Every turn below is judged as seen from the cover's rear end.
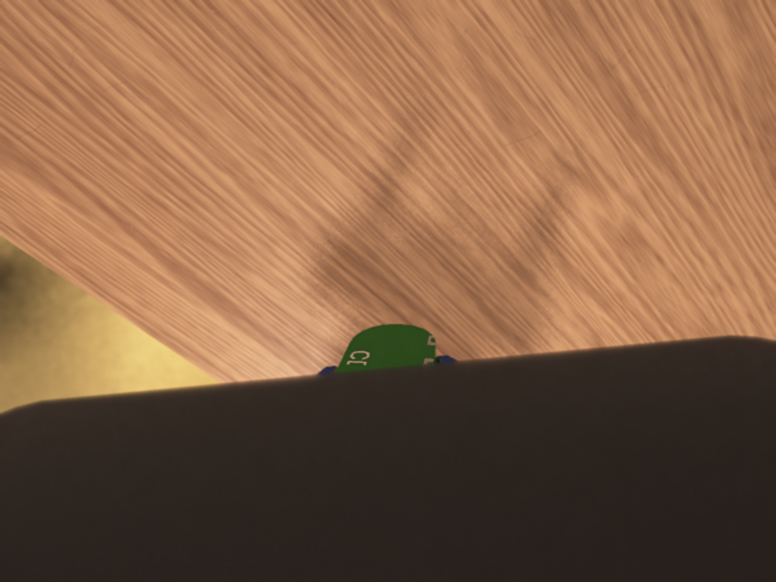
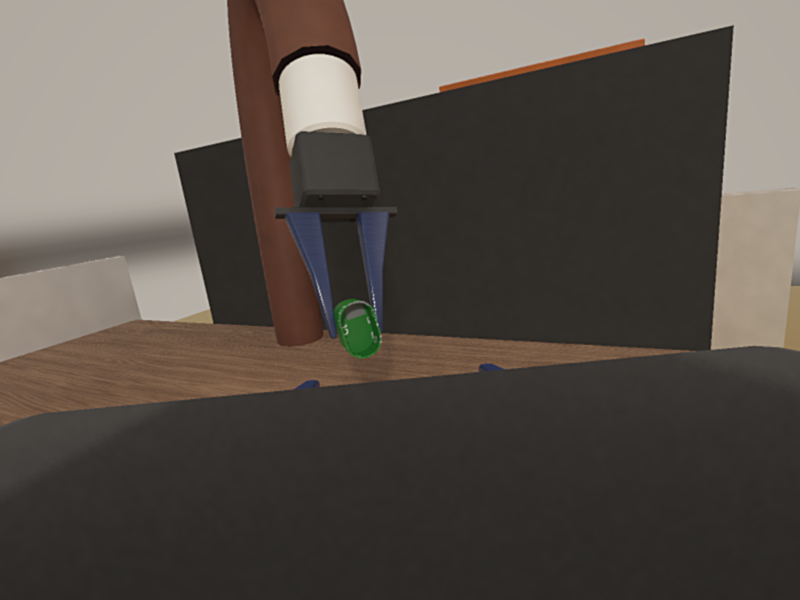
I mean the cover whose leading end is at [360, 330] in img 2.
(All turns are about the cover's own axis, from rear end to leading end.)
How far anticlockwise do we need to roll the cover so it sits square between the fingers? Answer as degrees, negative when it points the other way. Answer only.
14
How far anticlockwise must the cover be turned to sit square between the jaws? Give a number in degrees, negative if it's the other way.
14
